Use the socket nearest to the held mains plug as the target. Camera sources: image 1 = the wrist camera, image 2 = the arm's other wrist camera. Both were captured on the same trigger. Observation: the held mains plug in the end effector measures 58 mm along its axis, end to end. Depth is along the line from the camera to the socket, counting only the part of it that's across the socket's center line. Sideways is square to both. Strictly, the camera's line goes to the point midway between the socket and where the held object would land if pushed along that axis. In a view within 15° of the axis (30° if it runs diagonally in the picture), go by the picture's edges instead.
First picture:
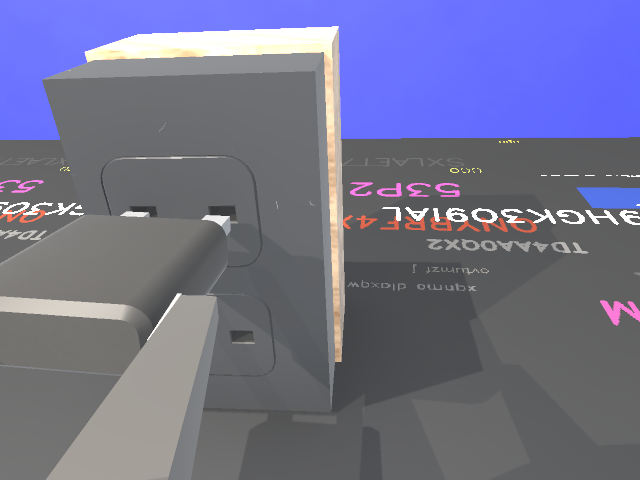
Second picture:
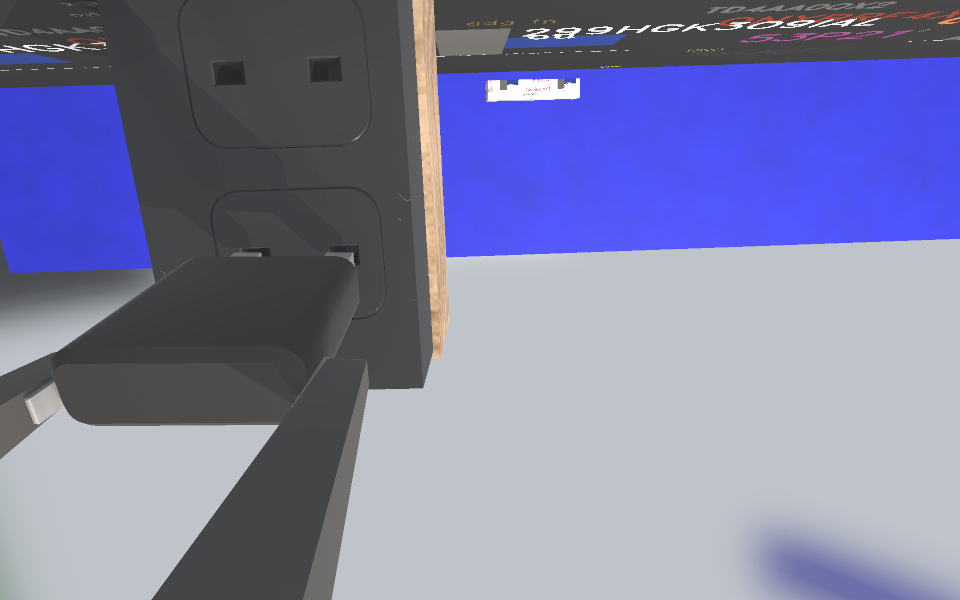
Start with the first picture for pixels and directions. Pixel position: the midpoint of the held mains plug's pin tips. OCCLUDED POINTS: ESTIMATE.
(179, 220)

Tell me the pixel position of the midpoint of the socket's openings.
(183, 214)

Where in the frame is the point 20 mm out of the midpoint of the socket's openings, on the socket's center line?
(156, 252)

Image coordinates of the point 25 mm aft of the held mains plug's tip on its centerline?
(135, 258)

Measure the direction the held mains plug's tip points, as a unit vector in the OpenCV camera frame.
[0.12, -0.37, 0.92]

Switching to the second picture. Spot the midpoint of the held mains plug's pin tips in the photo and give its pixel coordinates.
(295, 259)

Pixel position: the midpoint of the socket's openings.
(299, 256)

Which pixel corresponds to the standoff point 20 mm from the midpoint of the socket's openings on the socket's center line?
(267, 275)

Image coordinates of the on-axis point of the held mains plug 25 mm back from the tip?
(258, 301)

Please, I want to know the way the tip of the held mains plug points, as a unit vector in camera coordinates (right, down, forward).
[-0.02, -0.41, 0.91]

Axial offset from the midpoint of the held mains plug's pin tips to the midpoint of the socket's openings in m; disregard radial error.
0.0033 m

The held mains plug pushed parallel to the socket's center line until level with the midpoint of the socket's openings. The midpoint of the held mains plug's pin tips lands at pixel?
(300, 256)

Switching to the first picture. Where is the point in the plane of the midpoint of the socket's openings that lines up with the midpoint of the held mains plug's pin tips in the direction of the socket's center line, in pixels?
(183, 214)

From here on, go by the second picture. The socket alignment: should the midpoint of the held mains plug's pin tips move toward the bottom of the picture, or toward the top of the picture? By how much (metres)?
0.0001 m up

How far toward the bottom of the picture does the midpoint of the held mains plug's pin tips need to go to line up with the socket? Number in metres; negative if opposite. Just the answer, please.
-0.0001

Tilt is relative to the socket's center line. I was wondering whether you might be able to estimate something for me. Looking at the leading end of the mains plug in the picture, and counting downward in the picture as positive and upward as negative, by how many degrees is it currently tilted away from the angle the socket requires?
-8°

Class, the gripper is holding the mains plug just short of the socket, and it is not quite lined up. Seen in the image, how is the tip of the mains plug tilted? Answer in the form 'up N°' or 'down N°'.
up 8°

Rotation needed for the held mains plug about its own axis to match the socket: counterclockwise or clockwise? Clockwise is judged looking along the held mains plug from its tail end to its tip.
Counterclockwise

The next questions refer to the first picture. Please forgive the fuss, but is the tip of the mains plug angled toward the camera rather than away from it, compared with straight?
No

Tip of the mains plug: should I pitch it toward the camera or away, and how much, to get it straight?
Toward, 5°
